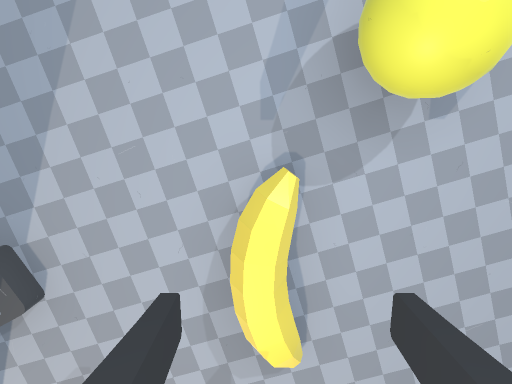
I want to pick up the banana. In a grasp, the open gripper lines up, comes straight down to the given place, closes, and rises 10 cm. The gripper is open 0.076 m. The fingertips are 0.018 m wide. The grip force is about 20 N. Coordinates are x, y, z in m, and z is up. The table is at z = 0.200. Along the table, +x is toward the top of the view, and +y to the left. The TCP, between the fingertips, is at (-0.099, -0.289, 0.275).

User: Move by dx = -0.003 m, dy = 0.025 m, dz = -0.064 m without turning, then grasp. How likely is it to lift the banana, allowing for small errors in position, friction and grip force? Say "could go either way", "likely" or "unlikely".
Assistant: could go either way

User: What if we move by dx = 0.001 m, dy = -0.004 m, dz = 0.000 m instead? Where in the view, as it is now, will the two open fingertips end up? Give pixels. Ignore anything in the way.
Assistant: (192, 311) and (403, 311)

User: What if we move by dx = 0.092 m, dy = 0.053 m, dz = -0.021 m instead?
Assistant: (41, 56) and (245, 55)

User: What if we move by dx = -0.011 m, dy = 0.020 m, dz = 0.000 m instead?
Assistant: (127, 339) and (334, 339)

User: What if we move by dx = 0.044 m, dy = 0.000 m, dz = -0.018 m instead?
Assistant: (187, 185) and (381, 185)

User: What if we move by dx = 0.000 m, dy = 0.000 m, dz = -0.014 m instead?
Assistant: (189, 292) and (375, 292)

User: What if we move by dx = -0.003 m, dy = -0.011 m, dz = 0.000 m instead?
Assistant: (211, 319) and (421, 319)
